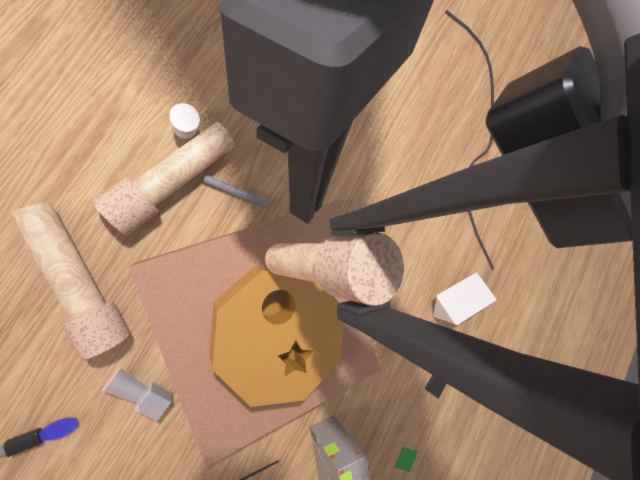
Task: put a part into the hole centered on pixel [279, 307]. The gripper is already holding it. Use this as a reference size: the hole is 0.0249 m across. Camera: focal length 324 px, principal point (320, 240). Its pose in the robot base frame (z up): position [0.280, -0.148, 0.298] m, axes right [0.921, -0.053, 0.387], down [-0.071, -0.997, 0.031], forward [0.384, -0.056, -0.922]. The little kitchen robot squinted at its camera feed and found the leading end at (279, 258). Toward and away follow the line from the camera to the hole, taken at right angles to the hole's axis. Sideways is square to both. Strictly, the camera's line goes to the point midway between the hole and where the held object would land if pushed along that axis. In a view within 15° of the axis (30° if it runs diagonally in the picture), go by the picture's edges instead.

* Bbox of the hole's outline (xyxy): [261, 289, 295, 324]
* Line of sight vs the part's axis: 24 deg
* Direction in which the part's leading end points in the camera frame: [-0.51, 0.01, 0.86]
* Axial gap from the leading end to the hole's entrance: 0.0042 m
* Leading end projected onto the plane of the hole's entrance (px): (278, 258)
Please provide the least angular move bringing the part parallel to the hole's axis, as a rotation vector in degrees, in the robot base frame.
[2, -8, 0]
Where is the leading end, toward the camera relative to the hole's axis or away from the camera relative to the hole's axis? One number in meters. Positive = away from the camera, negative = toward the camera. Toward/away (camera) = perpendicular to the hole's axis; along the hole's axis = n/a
-0.0186
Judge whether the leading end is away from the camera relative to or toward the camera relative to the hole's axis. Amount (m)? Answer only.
Toward, 0.0186 m
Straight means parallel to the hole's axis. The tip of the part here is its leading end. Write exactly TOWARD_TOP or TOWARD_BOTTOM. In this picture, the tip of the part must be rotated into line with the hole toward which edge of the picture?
TOWARD_TOP
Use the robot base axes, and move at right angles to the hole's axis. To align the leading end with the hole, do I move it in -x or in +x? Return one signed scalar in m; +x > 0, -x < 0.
-0.0016
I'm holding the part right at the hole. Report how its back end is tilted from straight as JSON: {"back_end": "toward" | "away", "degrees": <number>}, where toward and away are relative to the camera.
{"back_end": "away", "degrees": 6}
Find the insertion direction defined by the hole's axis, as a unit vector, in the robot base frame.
[0.00, 0.00, -1.00]
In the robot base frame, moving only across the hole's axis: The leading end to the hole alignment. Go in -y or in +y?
-y
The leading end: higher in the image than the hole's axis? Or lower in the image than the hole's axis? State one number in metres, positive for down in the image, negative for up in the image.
-0.0292
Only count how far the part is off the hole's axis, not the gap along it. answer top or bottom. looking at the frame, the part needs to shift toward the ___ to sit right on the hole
bottom
